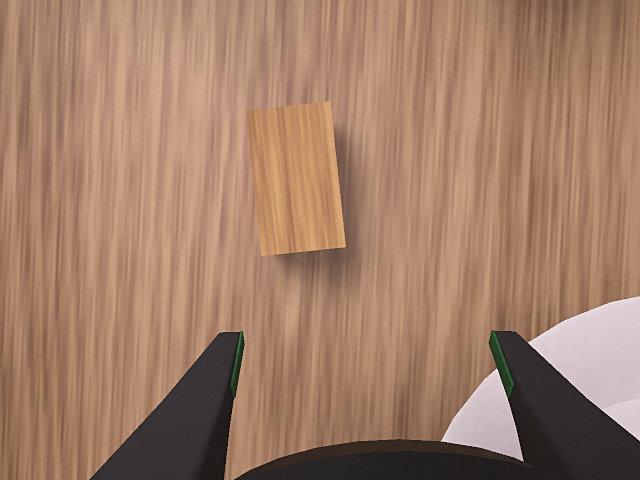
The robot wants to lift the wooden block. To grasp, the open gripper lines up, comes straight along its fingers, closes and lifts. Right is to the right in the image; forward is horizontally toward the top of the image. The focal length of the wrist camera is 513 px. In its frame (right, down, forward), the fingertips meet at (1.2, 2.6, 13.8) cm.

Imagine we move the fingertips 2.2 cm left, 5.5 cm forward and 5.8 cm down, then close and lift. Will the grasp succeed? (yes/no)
yes
